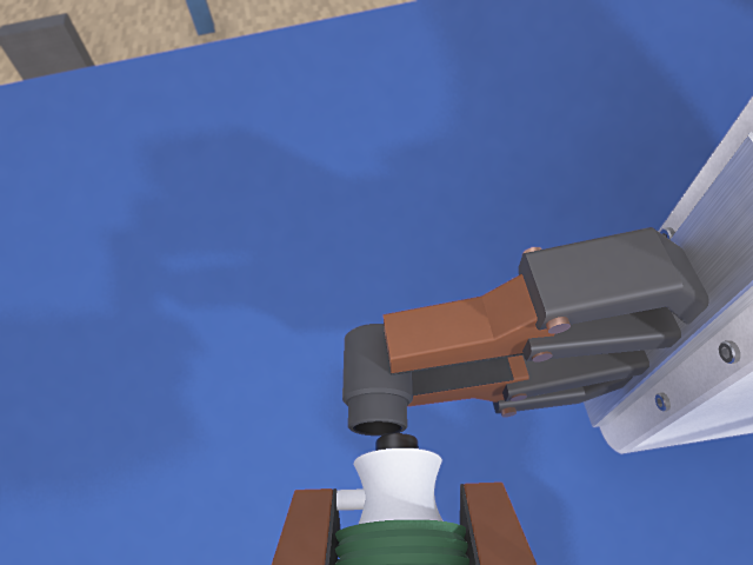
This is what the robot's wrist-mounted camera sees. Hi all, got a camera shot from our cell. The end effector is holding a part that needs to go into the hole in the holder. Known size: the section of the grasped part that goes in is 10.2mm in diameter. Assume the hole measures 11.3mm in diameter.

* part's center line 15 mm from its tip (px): [399, 507]
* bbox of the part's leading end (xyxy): [376, 433, 416, 447]
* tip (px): [396, 440]
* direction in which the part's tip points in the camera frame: [-0.02, -0.81, 0.59]
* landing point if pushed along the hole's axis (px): [396, 428]
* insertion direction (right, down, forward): [0.00, -0.86, 0.52]
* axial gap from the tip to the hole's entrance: 2.8 mm
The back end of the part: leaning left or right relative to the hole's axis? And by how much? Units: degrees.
1° right
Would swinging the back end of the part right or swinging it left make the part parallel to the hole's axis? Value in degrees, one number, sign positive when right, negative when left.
-1
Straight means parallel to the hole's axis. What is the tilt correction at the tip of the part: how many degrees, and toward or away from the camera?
5° toward the camera
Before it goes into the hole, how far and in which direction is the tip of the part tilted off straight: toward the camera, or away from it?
5° away from the camera
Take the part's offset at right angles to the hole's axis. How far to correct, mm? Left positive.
4.5 mm
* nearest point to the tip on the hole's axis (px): [377, 440]
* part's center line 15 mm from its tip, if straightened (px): [398, 508]
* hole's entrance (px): [377, 428]
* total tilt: 5°
